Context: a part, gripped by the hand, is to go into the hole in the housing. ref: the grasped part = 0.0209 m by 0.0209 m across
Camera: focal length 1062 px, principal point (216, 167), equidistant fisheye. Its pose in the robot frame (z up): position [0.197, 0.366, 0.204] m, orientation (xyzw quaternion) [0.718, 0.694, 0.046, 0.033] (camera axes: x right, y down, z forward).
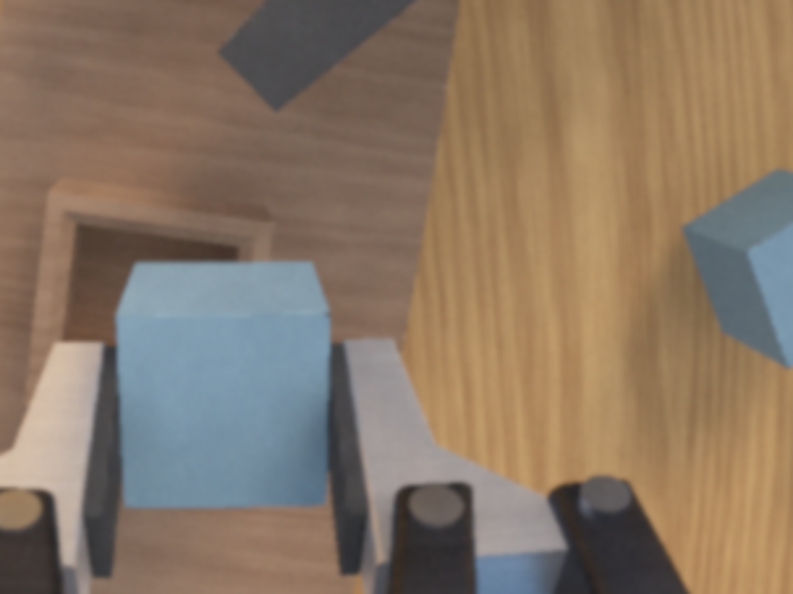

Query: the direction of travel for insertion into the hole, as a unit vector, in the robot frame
[0.00, 0.00, -1.00]
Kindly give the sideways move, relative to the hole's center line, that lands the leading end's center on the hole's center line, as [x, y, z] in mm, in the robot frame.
[-0.7, -10.0, 0.0]
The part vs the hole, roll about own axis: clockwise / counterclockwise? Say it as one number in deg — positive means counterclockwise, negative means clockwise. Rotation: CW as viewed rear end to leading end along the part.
9.0
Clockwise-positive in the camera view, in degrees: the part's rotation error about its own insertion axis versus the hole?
-9.0°
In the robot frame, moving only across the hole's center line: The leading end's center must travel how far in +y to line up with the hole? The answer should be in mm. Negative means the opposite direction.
-10.0
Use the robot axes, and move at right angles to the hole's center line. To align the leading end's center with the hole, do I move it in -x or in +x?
-x
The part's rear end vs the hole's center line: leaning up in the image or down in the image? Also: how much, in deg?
1.2° down
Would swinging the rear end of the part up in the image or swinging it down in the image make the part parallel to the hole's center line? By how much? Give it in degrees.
1.2° up
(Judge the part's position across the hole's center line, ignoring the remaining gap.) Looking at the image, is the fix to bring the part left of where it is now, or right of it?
The fix is to bring it left.
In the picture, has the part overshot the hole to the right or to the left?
It has overshot to the right.
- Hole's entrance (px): (146, 317)
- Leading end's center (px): (224, 346)
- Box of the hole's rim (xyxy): [55, 225, 239, 405]
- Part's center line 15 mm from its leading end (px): (224, 387)
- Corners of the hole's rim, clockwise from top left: (74, 225), (239, 248), (216, 405), (55, 383)
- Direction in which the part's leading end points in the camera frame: [0.01, -0.13, 0.99]
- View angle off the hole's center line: 14.7°
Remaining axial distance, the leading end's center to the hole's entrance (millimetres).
Unclear from nearly end-on: about 2 to 17 mm. A side view would settle it.
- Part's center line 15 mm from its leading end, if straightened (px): (228, 384)
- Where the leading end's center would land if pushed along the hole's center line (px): (221, 320)
